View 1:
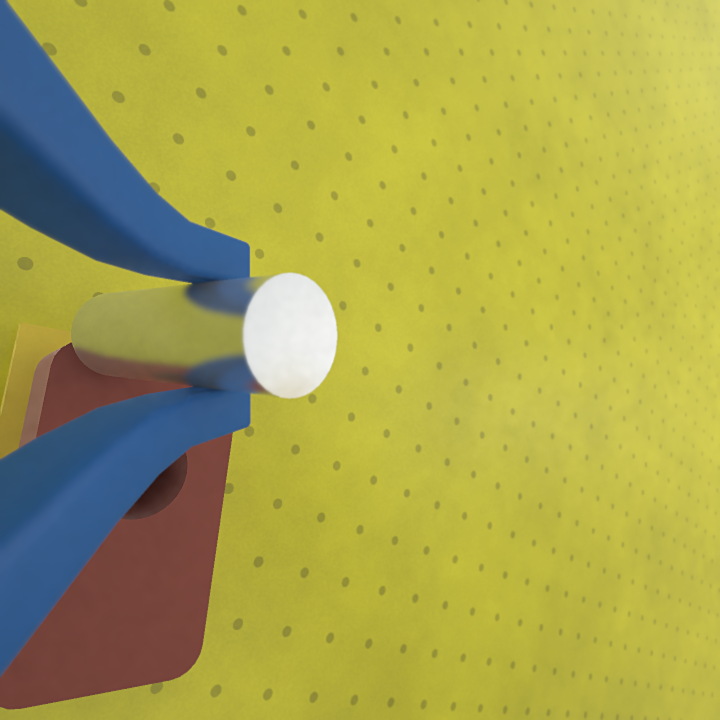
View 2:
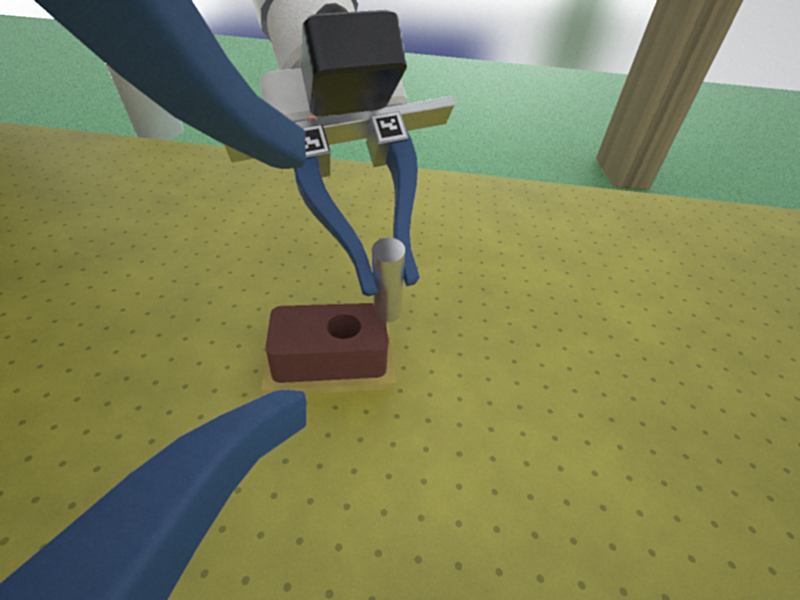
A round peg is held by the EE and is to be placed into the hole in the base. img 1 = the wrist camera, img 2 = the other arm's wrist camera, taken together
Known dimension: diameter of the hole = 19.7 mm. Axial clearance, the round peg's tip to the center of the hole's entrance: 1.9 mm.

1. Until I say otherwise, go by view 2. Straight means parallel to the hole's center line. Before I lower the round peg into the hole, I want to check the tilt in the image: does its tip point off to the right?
Yes
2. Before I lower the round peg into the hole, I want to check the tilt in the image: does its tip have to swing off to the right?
No
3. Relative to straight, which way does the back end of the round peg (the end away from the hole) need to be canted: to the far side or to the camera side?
Far side
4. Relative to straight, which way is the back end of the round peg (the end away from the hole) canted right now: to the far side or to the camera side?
Camera side
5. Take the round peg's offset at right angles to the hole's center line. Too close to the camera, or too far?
Too far.
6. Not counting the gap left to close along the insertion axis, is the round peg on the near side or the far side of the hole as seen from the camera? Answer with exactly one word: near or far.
far
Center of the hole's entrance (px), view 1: (139, 469)
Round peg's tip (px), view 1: (115, 334)
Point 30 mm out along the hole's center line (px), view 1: (194, 488)
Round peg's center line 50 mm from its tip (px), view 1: (284, 335)
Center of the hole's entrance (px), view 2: (343, 326)
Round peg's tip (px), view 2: (388, 310)
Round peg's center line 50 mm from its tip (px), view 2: (388, 252)
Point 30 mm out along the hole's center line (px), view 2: (342, 285)
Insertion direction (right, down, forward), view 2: [-0.06, 0.75, 0.66]
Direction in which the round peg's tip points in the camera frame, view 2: [-0.02, 0.59, 0.81]
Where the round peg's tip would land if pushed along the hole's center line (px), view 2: (387, 313)
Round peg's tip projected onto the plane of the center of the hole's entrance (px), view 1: (113, 335)
